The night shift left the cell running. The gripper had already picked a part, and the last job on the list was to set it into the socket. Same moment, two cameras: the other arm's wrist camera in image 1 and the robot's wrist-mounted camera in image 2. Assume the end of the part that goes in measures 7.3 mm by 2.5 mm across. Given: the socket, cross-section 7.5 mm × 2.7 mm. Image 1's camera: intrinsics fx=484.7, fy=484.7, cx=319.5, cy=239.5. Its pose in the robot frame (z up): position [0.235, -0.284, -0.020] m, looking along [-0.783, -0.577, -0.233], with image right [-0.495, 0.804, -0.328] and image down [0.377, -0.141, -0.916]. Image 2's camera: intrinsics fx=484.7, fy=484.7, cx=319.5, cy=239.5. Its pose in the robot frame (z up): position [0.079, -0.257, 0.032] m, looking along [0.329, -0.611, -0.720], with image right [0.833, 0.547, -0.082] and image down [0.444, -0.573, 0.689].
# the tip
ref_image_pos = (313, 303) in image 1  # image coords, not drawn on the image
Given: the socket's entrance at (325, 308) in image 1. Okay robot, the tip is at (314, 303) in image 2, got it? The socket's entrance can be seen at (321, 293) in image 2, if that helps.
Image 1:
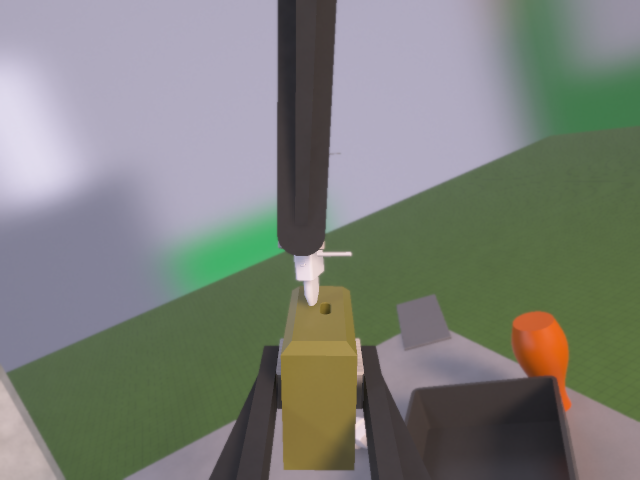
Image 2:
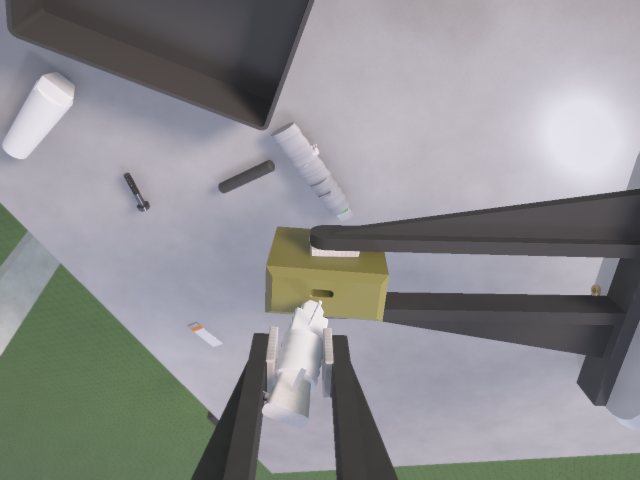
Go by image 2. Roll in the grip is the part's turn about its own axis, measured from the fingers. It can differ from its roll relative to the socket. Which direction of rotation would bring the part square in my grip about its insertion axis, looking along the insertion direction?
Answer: Counterclockwise

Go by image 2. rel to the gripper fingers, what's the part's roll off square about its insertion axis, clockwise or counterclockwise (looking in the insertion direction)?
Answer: clockwise
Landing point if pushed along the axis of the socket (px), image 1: (313, 304)

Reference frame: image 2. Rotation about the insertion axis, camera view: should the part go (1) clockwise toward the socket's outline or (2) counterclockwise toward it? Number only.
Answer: 2

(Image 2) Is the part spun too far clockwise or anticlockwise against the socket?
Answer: clockwise

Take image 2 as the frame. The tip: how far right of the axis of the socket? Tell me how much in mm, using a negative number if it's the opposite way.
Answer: -2

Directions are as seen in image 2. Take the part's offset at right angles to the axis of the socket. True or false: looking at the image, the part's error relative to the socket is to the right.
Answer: False

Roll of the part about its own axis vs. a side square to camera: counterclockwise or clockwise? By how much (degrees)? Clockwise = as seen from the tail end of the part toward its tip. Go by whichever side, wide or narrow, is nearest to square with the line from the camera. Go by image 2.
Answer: 8° clockwise
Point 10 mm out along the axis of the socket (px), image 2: (320, 310)

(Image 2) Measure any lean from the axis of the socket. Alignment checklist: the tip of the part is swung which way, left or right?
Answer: right
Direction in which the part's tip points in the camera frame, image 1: [0.08, 0.98, 0.18]
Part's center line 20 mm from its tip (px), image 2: (303, 344)

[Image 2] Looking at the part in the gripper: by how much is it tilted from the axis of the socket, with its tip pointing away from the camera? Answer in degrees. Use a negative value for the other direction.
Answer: -5

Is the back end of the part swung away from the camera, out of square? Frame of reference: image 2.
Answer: Yes
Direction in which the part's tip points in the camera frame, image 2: [0.14, -0.48, 0.87]
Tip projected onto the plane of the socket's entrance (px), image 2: (314, 302)
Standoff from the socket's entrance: 0 mm
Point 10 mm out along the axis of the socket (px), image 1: (325, 273)

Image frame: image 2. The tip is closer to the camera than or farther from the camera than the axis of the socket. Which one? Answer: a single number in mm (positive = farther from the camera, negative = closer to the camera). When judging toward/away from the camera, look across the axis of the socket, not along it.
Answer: 3

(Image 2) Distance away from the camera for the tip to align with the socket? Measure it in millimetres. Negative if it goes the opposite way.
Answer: -3
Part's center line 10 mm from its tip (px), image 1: (310, 268)

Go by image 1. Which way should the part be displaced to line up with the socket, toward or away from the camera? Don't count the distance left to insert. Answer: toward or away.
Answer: toward

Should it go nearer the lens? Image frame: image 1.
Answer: Yes
